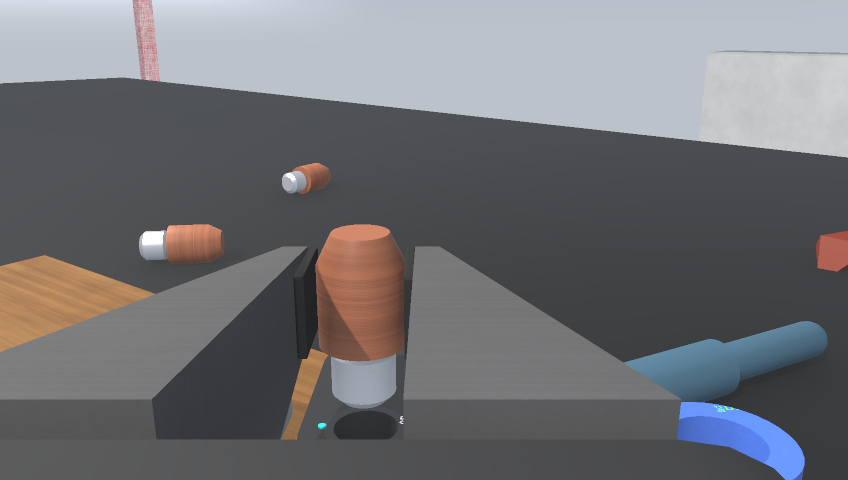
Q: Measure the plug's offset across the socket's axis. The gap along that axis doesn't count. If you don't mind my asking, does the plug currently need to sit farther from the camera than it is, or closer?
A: farther
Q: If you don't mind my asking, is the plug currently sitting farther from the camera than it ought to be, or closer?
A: closer
